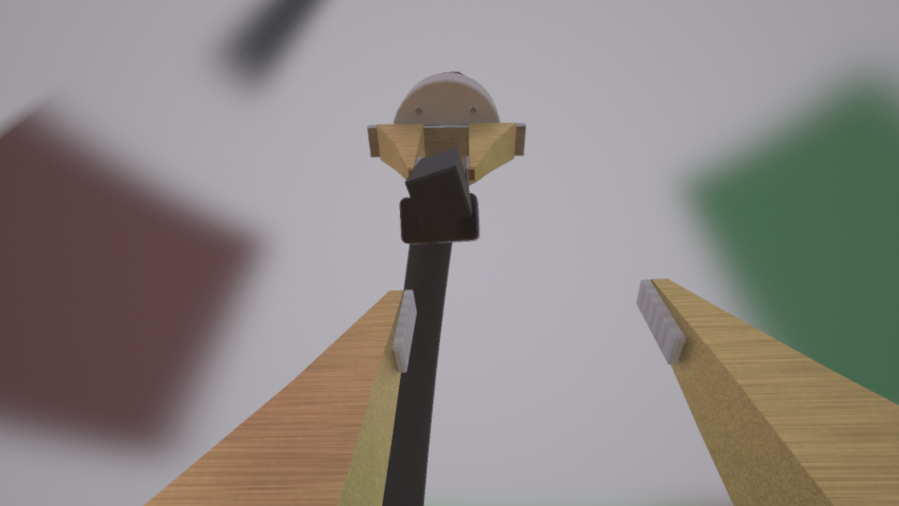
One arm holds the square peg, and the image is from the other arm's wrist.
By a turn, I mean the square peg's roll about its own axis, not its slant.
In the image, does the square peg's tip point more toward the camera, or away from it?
toward
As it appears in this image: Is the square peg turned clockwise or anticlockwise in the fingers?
anticlockwise
